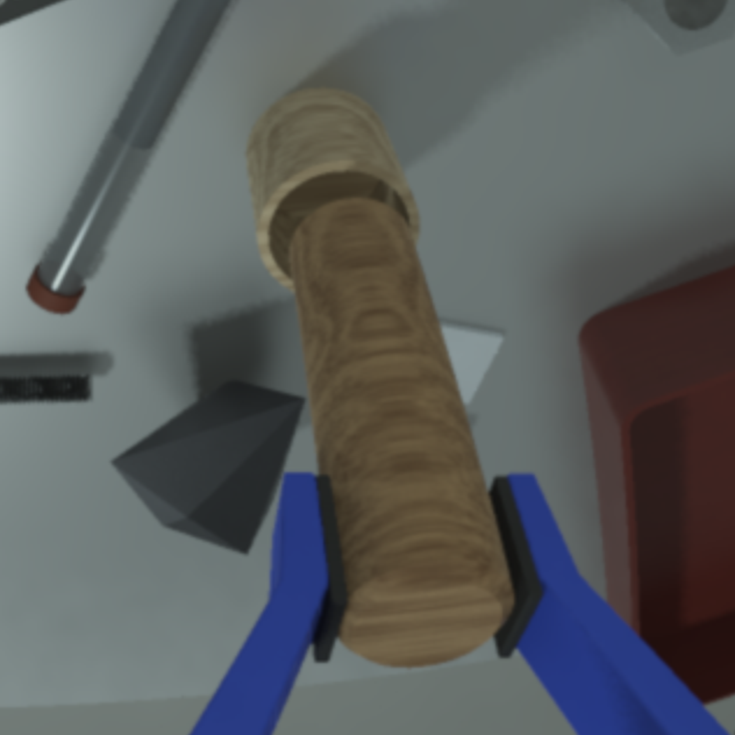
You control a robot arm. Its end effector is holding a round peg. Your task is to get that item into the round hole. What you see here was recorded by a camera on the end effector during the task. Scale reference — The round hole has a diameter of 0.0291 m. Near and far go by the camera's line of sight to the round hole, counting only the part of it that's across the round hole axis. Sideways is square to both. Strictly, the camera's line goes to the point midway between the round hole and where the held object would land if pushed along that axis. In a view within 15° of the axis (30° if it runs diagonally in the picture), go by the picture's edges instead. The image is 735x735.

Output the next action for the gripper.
It's lined up and straight, so guide it straight in.
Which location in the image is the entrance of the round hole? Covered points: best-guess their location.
(339, 233)
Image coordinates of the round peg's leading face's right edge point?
(400, 232)
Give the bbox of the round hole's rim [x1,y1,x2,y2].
[268, 170, 409, 292]
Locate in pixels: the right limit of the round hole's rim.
(408, 215)
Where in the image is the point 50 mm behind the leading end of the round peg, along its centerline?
(389, 425)
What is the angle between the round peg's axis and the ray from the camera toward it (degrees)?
36°
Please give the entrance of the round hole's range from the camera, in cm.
20.0 cm
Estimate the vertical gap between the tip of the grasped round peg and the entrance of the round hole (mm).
3.8 mm
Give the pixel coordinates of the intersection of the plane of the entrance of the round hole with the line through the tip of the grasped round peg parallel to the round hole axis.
(347, 235)
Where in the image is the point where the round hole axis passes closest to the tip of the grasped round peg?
(342, 244)
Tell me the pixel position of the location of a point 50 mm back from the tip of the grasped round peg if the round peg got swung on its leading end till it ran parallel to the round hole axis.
(395, 420)
